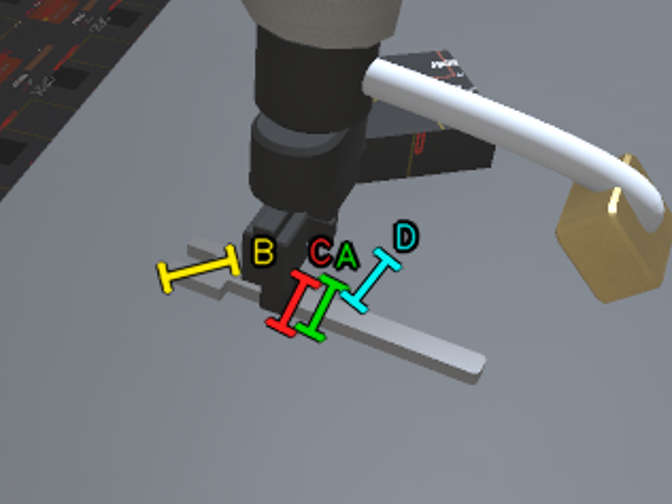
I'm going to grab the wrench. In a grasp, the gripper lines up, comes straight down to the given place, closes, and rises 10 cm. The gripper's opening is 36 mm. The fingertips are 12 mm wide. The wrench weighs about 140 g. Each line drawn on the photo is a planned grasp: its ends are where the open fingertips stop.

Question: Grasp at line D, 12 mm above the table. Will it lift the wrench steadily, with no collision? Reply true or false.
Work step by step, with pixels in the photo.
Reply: Open fingertips: [353, 301] and [387, 259]
Way in: clear.
Between the pads: nothing. They close 4 mm short of it.
Answer: false
